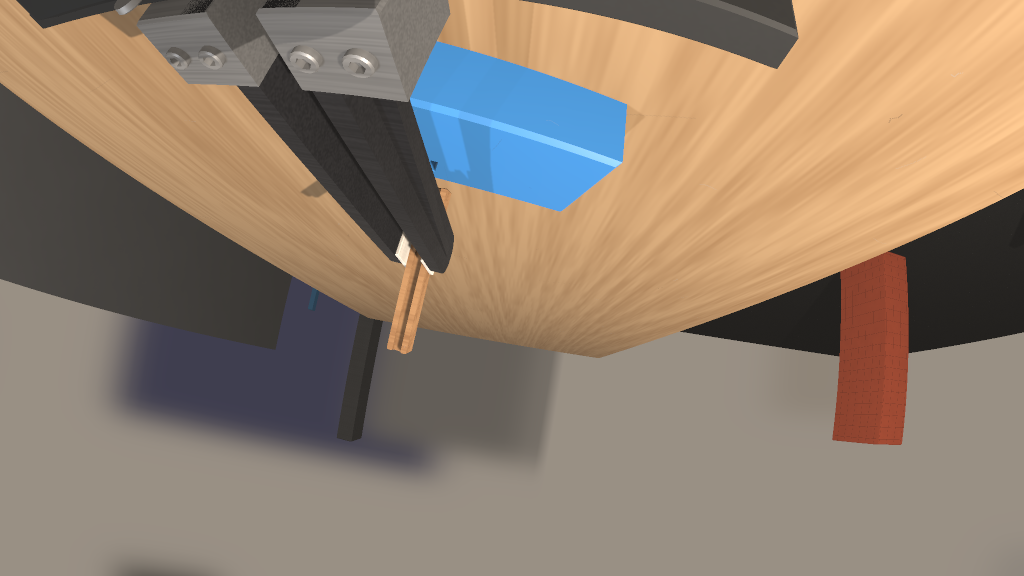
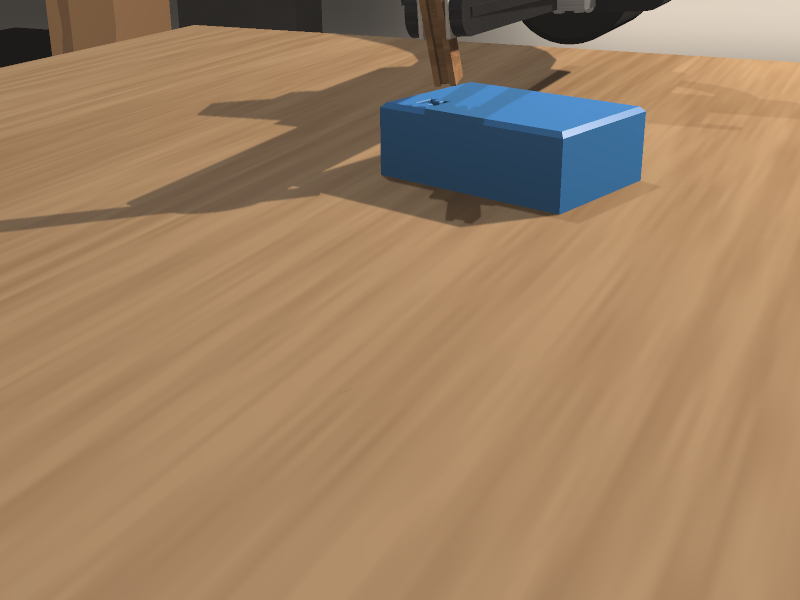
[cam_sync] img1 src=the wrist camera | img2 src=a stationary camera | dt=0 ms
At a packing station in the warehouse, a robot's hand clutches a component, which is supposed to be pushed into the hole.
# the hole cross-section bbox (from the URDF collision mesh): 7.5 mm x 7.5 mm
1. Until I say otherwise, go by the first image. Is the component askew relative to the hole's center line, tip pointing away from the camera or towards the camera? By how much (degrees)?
15° towards
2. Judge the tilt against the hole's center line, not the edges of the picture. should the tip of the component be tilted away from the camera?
yes
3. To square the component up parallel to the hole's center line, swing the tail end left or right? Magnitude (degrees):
1° right
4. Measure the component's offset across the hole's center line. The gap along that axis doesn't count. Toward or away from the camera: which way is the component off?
Away from the camera
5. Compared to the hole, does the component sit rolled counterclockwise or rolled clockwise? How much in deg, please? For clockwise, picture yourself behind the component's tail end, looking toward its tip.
18° counterclockwise
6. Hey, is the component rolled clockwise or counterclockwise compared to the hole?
counterclockwise
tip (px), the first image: (439, 188)
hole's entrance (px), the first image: (425, 164)
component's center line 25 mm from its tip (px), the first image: (421, 257)
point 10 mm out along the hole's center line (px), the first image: (418, 189)
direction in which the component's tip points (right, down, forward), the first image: [0.25, -0.97, -0.03]
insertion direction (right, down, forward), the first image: [0.16, -0.96, 0.21]
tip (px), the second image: (449, 82)
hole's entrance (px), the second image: (432, 102)
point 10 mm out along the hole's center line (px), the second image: (432, 71)
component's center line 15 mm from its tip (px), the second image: (441, 37)
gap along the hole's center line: 7 mm
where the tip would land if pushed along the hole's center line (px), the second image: (448, 105)
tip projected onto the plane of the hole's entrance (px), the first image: (444, 169)
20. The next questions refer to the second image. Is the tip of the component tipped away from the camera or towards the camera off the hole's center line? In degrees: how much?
11° away
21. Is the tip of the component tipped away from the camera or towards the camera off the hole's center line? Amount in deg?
11° away
